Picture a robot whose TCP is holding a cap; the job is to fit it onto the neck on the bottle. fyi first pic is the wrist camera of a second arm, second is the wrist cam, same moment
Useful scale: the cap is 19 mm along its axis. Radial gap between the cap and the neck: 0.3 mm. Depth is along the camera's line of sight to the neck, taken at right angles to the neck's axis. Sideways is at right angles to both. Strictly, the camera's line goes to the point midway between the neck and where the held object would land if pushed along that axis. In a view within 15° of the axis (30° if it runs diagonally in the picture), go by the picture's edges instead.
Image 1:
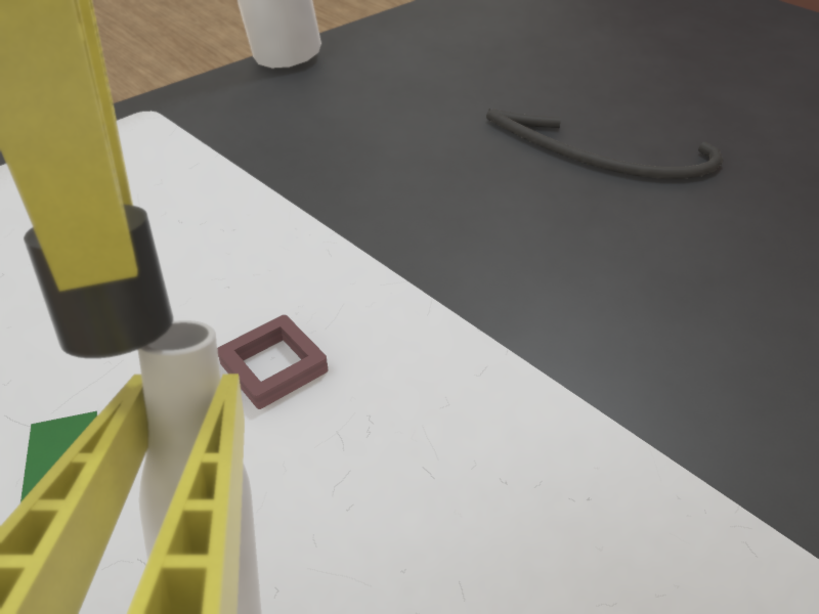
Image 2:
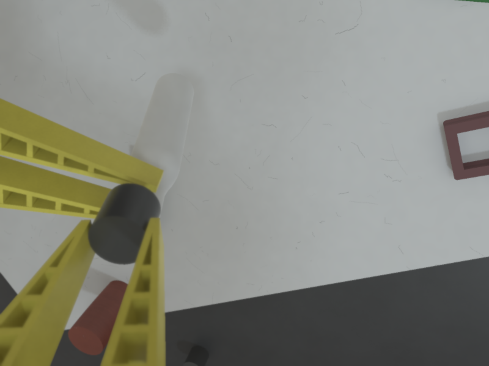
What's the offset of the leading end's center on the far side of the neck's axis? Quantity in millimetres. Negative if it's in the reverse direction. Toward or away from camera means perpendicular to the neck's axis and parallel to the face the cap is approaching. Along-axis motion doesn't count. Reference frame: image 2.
-9
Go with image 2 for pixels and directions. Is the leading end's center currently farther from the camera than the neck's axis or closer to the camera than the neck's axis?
Closer
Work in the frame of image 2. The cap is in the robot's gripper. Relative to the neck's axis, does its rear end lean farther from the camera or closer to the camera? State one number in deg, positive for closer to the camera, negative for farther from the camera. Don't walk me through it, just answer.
5
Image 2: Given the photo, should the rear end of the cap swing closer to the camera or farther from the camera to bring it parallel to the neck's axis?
Farther
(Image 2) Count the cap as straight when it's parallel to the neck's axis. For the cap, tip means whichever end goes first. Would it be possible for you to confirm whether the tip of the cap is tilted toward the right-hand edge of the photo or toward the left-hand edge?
It is tilted toward the right-hand edge.
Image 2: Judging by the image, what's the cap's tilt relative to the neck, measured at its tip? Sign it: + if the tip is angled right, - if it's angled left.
4°
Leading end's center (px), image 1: (117, 330)
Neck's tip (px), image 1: (176, 335)
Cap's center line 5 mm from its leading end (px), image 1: (110, 304)
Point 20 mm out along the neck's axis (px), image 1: (163, 226)
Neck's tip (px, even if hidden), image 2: (139, 222)
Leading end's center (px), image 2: (133, 206)
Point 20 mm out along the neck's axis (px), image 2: (128, 263)
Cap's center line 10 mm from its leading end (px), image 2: (126, 223)
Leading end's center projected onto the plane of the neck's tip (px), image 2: (134, 201)
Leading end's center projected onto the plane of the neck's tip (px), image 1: (119, 342)
